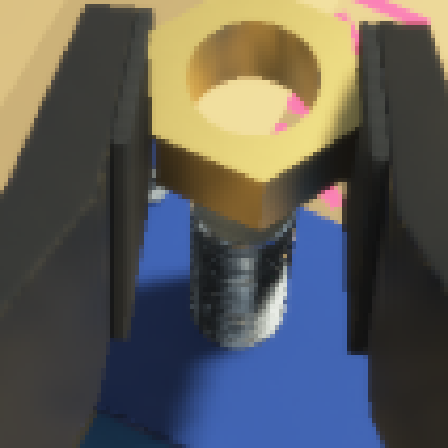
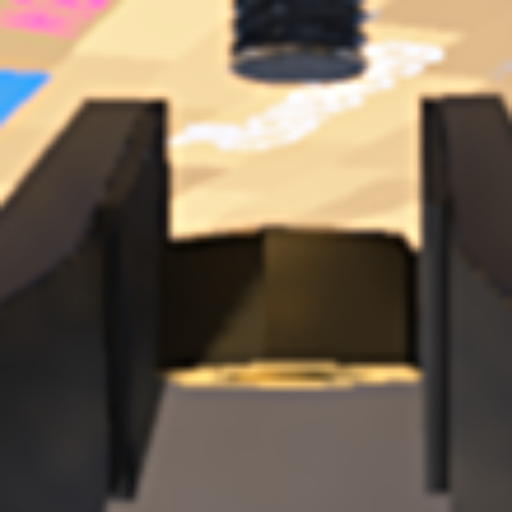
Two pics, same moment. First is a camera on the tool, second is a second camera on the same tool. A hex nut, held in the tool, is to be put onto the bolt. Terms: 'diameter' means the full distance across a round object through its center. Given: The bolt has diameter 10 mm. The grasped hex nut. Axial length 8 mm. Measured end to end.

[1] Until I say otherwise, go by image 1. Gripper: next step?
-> It's lined up and straight, so guide it straight on.

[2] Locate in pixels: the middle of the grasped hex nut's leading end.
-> (250, 132)

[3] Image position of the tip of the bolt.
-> (244, 198)

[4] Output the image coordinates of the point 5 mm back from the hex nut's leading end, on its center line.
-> (252, 100)

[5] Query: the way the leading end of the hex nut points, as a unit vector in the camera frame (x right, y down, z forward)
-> [-0.03, 0.50, 0.86]

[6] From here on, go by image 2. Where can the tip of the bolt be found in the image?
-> (299, 72)

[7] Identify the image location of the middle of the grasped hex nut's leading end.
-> (293, 243)

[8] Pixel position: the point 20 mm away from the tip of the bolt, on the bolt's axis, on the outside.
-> (294, 375)

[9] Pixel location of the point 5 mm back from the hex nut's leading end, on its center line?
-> (292, 320)

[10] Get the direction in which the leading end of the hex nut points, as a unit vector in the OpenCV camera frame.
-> [-0.02, -0.94, 0.34]

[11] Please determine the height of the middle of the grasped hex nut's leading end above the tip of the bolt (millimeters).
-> 11.6 mm

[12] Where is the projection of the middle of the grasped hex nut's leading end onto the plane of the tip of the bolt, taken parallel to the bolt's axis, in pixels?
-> (296, 72)

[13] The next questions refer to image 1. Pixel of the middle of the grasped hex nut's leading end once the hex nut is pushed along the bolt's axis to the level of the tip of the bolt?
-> (246, 197)
